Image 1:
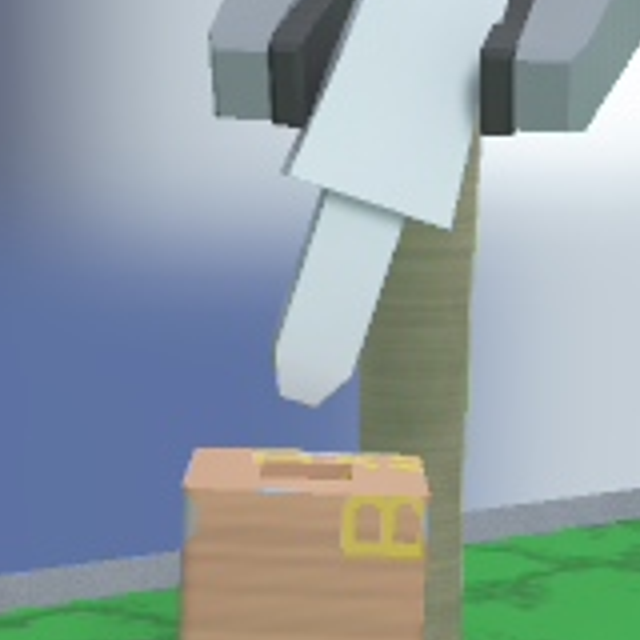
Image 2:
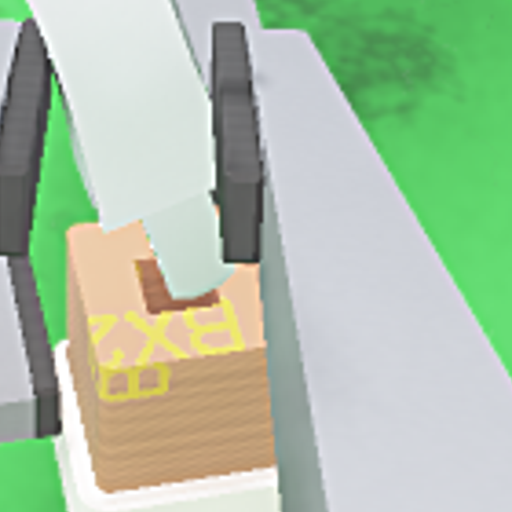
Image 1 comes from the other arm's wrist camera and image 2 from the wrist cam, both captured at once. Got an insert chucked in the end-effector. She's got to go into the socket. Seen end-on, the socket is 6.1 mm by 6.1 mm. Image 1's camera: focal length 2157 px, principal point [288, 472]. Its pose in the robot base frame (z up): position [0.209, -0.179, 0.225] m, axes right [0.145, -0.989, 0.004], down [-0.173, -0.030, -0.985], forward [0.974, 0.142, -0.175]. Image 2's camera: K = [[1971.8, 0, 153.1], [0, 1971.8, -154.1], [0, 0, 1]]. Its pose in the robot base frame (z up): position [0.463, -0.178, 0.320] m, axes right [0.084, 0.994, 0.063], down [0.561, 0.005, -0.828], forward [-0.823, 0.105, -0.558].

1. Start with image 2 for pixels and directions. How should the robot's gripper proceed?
Swing the insert's back end 15 degrees right and 7 degrees farther from the camera, pivoting on its tip. Roll it 5 degrees clockwise, as seen from its back end. Shift the insert 2.0 mm left and 3.6 mm farther from the camera. Then guide it straight in.

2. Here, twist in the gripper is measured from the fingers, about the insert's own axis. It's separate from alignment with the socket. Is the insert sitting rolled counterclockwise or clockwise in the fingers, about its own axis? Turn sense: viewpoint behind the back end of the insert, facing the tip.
counterclockwise
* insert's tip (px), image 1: [296, 398]
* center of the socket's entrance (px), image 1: [306, 470]
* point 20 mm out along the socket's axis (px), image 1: [318, 170]
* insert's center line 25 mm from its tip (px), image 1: [414, 47]
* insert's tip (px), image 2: [201, 280]
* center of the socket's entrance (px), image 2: [177, 282]
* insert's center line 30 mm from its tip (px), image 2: [106, 24]
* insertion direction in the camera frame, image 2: [-0.03, 0.83, 0.56]
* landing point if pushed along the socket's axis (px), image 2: [199, 317]
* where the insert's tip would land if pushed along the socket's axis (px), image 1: [293, 460]

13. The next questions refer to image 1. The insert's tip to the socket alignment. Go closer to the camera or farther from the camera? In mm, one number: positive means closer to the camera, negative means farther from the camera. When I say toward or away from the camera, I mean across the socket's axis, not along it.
4.0

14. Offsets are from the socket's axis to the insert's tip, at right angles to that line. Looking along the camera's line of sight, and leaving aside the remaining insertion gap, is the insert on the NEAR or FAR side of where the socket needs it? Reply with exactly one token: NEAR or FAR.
FAR

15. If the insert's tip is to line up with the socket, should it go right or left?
right

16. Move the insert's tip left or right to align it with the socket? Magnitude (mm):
right, 0.9 mm
